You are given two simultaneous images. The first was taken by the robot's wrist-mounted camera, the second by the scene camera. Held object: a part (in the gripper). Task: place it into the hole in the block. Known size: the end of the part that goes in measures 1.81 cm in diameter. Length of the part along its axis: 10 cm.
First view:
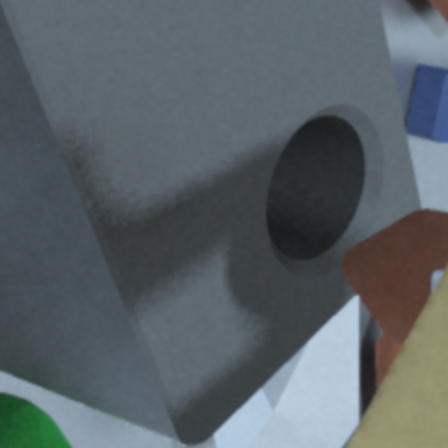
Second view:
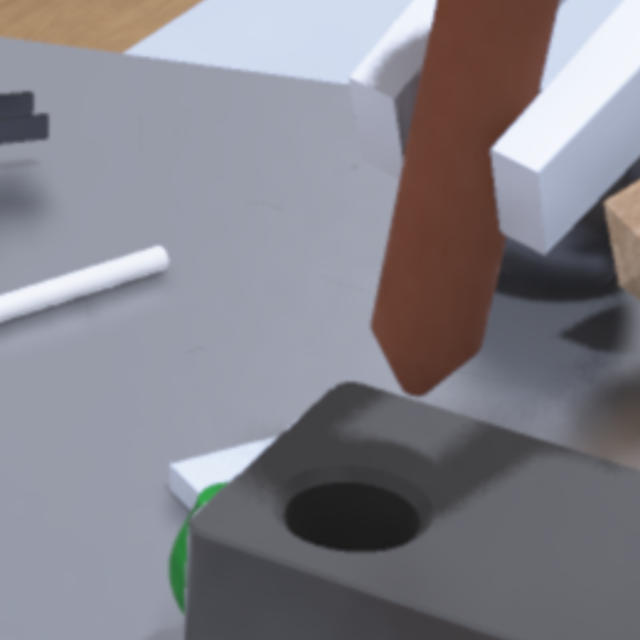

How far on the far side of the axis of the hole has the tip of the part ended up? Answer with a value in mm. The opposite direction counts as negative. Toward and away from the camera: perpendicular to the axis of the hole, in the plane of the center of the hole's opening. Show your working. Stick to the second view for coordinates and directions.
The second view: tip at [414, 388], hole at [352, 508]
The first view: tip at [353, 263], hole at [328, 191]
Let g be the gap along the axis, d the offset away from the second view's camera, and s the offset to the right in the second view
s ≈ 8.3 mm
In the second view it looks 19.8 mm out along the axis: 0.85 g + 0.53 d - 0.01 s = 19.8
In the first view it looks 8.2 mm across the axis (down is positive): 0.94 d - 0.35 s = 8.2
Solving: g = 16.0 mm, d = 11.8 mm
=> 11.8
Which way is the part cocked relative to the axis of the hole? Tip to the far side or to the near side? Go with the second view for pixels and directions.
far side
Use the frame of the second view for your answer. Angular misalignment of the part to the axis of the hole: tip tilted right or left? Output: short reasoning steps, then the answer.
Tip at [414, 388]
50 mm back along its center line: [472, 118]
If it were straight, that would be at [439, 105]
The difference has a component of 34.0 px right
At about 6.59 px/mm, that's 34.0 / 6.59 = 5.2 mm
Its back end leans asin(5.2 / 50) = 6° that way, so its tip points left
=> left
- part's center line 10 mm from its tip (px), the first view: [413, 276]
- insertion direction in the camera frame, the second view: [-0.06, 0.87, 0.50]
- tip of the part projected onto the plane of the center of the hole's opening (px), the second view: [407, 473]
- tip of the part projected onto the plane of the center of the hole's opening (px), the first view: [259, 232]
